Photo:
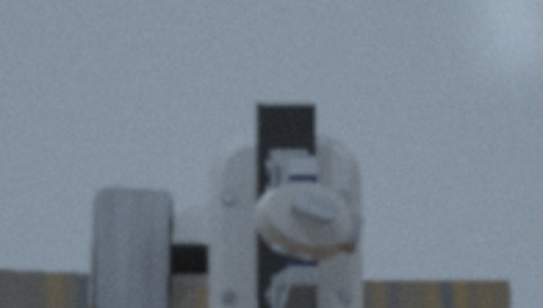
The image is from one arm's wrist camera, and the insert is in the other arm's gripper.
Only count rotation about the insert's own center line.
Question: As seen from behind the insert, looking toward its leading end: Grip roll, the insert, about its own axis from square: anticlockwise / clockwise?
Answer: anticlockwise

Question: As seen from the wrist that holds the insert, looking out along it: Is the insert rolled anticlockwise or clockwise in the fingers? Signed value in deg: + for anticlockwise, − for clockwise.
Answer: 19.5
